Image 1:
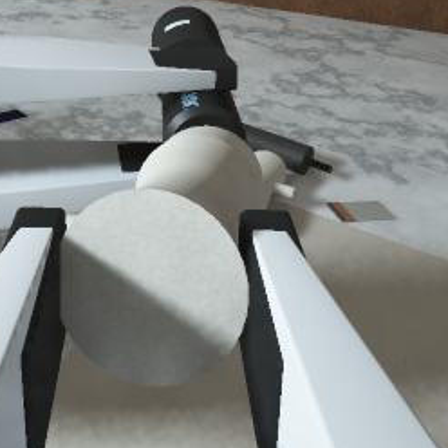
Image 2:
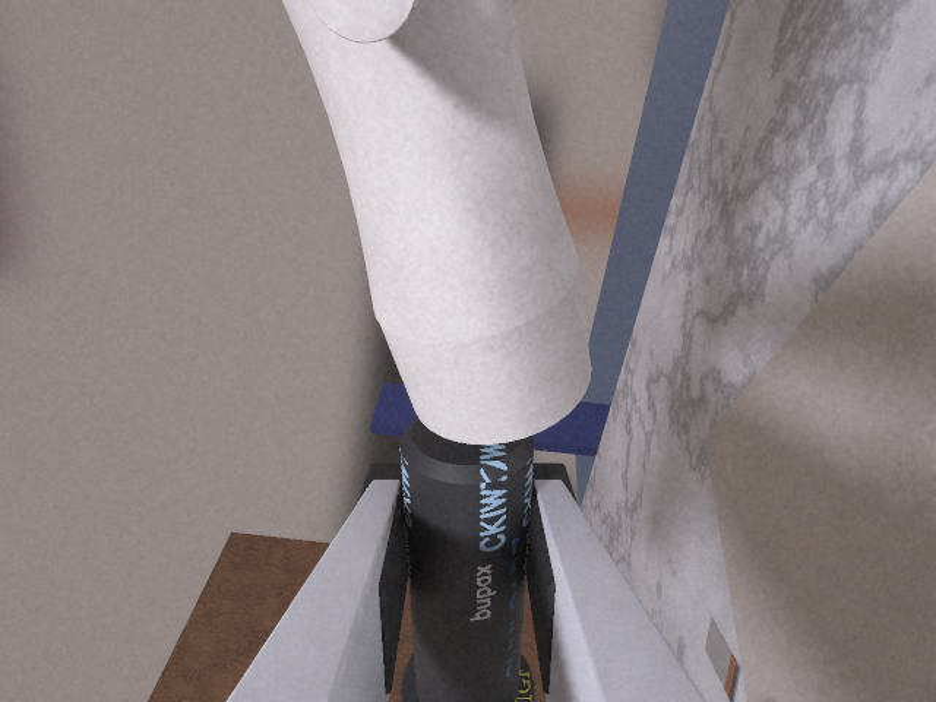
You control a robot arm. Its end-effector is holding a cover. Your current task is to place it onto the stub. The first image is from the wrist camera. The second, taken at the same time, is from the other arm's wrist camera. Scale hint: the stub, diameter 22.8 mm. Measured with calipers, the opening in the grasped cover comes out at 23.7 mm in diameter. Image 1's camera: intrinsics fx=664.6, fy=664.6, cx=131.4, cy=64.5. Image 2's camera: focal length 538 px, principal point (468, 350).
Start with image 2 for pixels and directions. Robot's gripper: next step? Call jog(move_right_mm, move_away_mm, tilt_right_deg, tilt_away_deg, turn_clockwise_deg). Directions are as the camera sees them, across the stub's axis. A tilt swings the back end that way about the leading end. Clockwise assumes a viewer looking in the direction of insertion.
jog(-5.2, 0.2, 13, 12, 0)
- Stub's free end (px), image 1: (205, 147)
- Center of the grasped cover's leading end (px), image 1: (206, 181)
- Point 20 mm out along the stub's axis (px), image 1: (211, 179)
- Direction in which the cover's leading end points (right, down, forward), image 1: [0.22, -0.03, 0.97]
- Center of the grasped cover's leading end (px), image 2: (499, 377)
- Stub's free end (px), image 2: (467, 430)
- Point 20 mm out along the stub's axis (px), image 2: (467, 321)
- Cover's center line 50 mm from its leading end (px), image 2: (406, 23)
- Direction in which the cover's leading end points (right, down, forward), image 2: [0.23, 0.78, 0.58]
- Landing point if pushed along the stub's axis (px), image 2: (498, 431)
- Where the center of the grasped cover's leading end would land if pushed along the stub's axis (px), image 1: (203, 164)
